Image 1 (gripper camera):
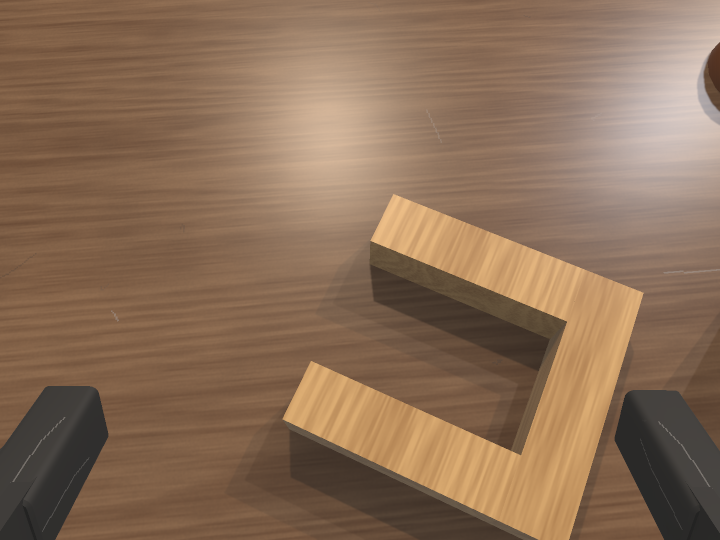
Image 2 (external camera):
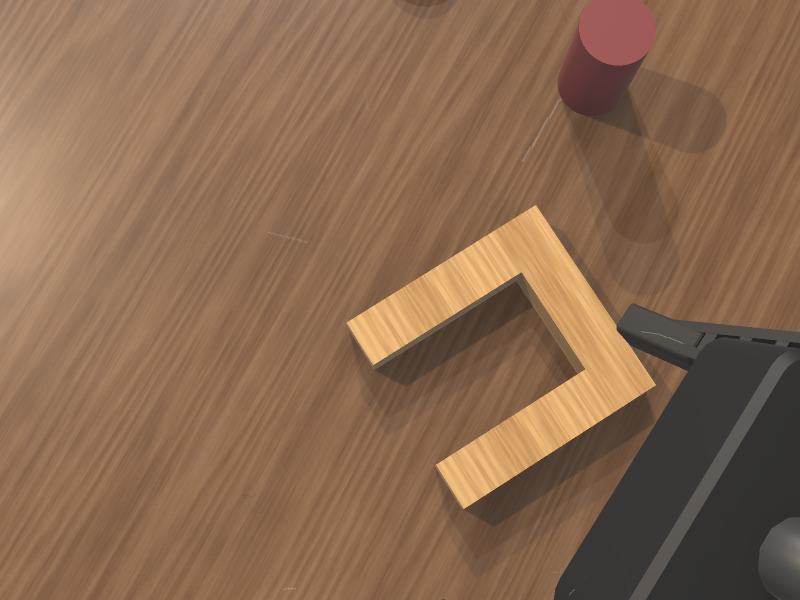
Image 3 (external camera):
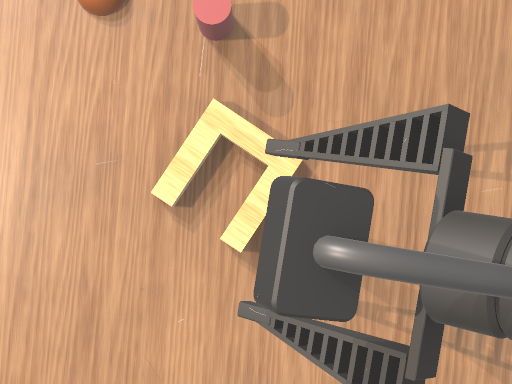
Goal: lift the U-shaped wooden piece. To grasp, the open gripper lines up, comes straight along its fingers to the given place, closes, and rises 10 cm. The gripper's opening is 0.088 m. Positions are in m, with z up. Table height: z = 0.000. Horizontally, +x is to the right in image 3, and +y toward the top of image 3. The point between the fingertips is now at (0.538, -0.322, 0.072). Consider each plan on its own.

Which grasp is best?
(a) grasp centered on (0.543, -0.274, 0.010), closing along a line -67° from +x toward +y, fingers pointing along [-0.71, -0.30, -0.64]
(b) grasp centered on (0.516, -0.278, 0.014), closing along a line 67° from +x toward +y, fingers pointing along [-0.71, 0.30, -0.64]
(b)

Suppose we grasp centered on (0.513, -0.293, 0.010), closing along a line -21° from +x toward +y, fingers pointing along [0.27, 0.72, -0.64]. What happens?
It's held firmly, and lifts cleanly.

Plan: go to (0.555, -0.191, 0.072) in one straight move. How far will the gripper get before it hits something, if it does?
All the way

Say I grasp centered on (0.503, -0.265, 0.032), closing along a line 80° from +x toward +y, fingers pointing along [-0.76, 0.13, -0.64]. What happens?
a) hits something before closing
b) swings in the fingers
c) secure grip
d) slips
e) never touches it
e

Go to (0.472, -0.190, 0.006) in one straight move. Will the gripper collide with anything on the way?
Yes.

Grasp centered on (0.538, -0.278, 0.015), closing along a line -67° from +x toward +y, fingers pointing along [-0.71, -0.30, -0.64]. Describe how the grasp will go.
It slips out of the fingers as they lift.
